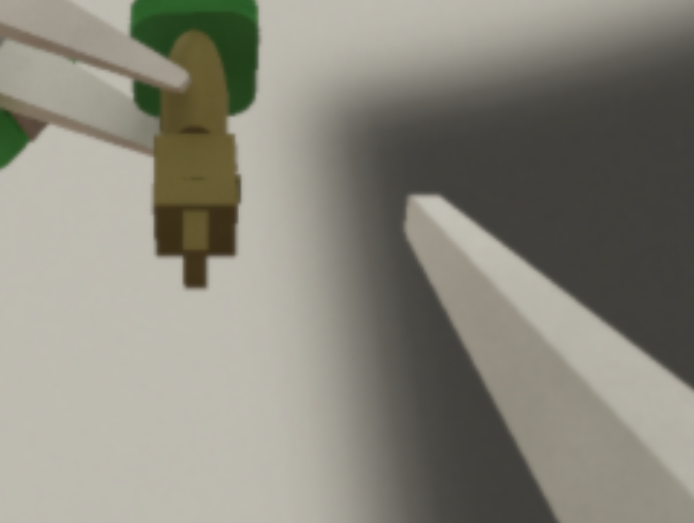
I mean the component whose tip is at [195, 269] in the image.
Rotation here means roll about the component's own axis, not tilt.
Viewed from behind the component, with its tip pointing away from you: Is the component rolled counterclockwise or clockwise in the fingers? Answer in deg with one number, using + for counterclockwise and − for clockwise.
19.3

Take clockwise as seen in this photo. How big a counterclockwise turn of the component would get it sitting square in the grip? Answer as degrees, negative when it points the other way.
19.3

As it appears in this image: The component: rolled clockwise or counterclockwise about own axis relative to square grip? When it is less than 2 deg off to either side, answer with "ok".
Clockwise

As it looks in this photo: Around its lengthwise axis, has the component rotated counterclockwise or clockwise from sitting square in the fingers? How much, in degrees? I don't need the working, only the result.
Clockwise, 19.3 deg
